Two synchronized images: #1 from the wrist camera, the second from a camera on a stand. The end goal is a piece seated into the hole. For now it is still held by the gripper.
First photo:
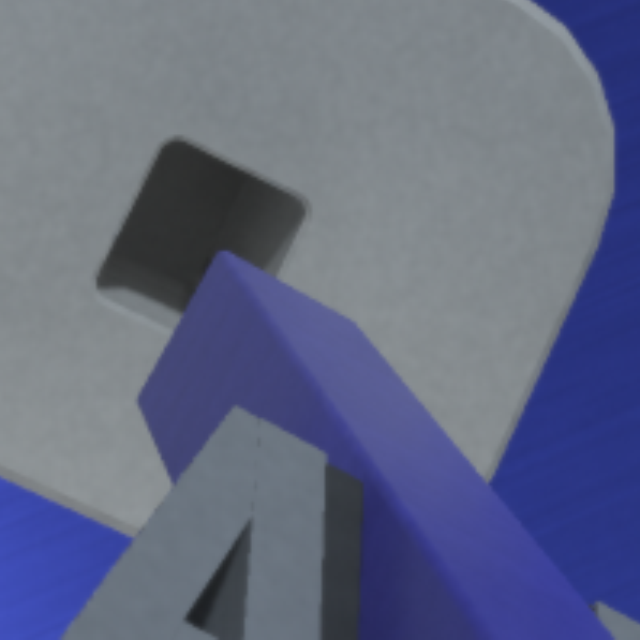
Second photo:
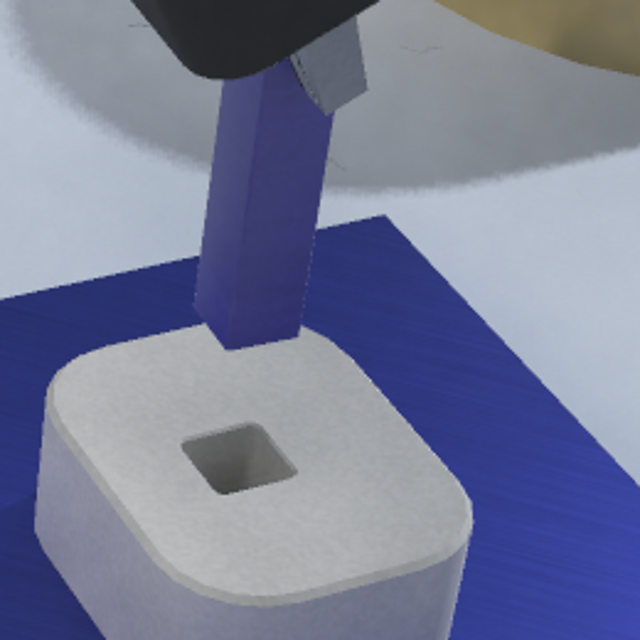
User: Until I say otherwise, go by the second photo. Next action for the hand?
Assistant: Twist the piece 3° counterclockwise, as seen from its back end. Move the piece 1.2 mm right and 0.8 mm away from the camera. Then slide it straight in.

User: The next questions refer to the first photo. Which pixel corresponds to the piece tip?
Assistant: (248, 364)

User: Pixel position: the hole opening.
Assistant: (202, 248)

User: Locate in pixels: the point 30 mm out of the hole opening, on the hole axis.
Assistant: (307, 405)

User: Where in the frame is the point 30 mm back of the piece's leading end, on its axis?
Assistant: (389, 592)

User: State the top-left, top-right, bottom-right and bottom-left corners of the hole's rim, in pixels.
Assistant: (169, 135), (312, 205), (236, 362), (90, 292)

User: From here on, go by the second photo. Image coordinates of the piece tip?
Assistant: (245, 320)

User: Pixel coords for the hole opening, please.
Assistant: (237, 457)

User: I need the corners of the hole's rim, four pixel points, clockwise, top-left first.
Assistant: (177, 441), (255, 422), (298, 474), (219, 494)

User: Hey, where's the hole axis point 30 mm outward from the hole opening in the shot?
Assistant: (271, 228)

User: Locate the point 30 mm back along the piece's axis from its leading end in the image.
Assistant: (281, 73)

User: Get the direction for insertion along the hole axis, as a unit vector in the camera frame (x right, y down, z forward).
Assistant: [-0.06, 0.76, 0.65]

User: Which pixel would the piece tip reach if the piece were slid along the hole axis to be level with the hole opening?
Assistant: (225, 460)

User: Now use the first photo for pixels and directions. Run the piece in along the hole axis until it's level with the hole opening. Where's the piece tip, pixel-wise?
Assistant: (191, 271)
